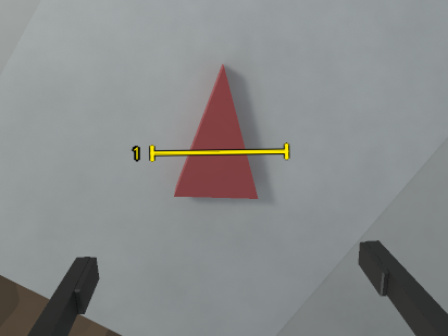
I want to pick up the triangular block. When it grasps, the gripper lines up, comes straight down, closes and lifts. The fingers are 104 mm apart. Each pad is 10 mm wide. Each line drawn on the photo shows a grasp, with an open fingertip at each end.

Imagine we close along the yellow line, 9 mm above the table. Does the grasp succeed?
Yes
